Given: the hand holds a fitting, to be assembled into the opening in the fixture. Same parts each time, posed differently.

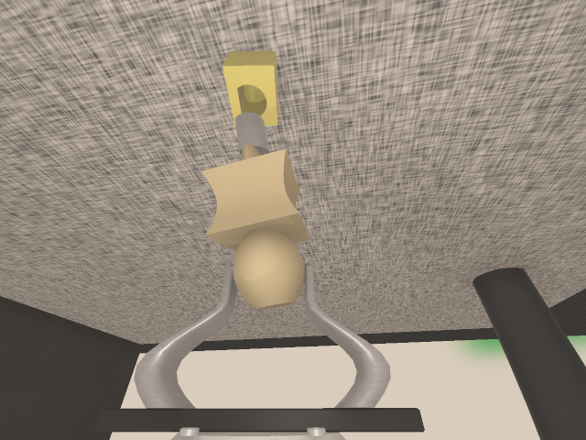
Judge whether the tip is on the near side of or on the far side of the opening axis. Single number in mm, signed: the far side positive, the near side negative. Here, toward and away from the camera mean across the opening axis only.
6
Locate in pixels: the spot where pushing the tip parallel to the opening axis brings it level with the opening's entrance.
(251, 111)
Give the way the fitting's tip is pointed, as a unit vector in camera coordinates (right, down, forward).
[-0.18, -0.92, 0.35]
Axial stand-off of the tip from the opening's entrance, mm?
15 mm

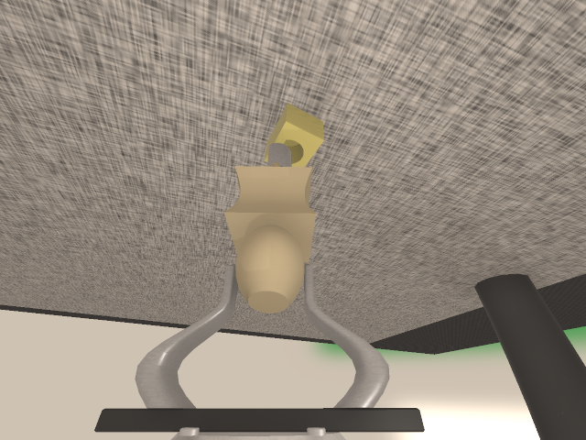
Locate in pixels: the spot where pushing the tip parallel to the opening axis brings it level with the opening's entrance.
(278, 151)
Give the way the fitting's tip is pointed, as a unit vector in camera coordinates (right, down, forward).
[0.00, -0.78, 0.63]
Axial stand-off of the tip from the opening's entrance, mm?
2 mm

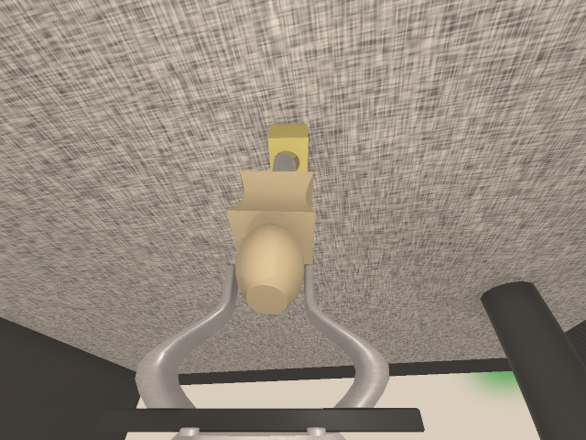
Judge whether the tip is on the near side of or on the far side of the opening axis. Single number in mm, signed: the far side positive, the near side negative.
-4
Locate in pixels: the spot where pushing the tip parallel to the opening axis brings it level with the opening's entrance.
(283, 158)
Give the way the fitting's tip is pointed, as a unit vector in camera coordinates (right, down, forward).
[0.04, -0.71, 0.70]
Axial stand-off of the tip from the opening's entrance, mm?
9 mm

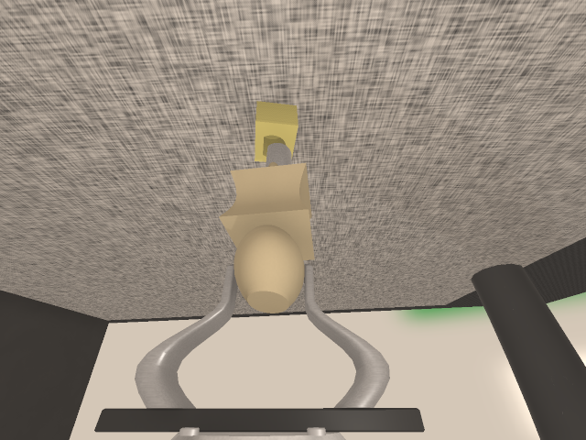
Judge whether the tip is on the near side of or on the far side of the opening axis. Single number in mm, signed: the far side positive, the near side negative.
-4
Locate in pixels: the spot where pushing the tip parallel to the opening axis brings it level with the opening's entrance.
(277, 142)
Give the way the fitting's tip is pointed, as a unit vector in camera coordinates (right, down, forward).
[0.00, -0.78, 0.63]
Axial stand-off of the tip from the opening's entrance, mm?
12 mm

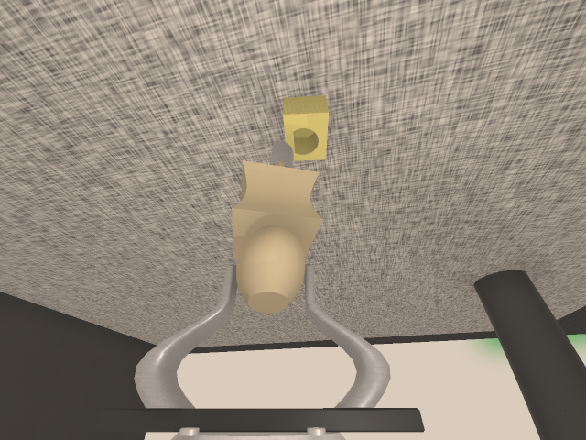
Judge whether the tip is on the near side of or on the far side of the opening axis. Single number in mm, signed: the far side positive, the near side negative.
5
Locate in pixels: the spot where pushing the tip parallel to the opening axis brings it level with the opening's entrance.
(279, 148)
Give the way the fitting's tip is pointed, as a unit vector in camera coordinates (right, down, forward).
[0.01, -0.79, 0.61]
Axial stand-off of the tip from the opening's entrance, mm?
4 mm
